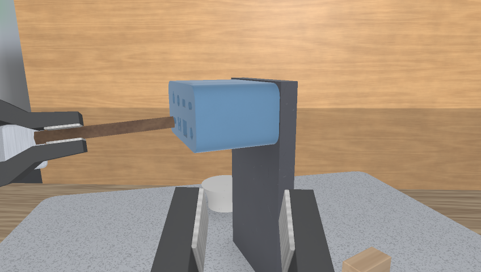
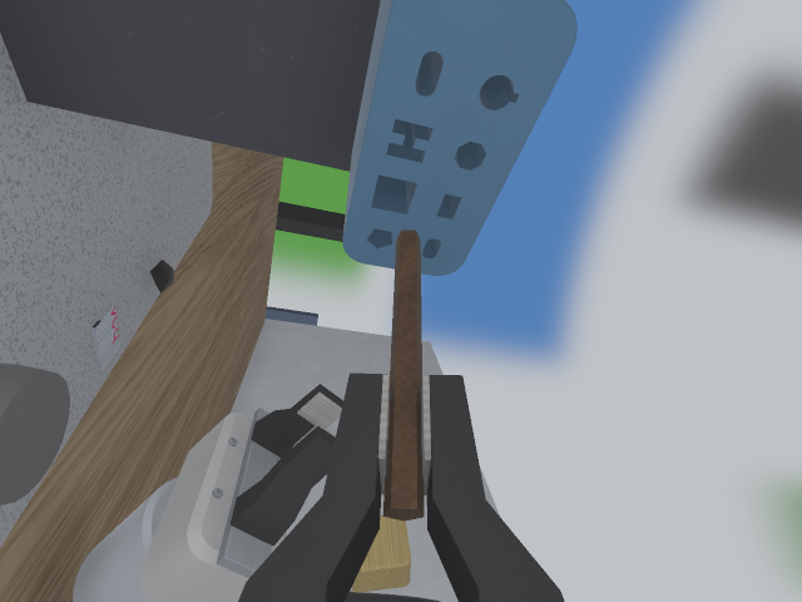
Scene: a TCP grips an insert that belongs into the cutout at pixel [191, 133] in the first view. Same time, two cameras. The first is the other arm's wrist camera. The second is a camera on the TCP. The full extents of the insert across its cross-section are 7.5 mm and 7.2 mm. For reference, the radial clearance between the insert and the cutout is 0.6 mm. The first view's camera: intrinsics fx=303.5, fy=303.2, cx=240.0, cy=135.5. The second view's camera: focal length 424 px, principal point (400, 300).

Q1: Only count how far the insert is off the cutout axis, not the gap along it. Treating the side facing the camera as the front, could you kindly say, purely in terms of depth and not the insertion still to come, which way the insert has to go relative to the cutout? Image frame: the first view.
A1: Toward the front
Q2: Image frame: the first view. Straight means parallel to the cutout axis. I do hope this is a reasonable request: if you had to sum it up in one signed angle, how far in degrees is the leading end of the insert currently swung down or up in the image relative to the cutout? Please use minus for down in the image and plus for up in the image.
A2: +3°
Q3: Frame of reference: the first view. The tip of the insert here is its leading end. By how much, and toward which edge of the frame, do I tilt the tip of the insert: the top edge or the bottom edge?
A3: 3° toward the bottom edge
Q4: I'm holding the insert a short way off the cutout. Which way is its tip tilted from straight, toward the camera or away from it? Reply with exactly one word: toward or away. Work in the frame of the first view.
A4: toward
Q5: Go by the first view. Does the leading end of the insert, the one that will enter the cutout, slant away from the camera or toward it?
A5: toward
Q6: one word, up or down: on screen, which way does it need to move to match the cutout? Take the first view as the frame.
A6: down
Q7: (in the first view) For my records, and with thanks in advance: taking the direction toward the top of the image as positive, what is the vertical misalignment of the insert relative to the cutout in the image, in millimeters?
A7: +8.4 mm
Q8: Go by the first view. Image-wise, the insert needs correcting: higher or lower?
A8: Lower
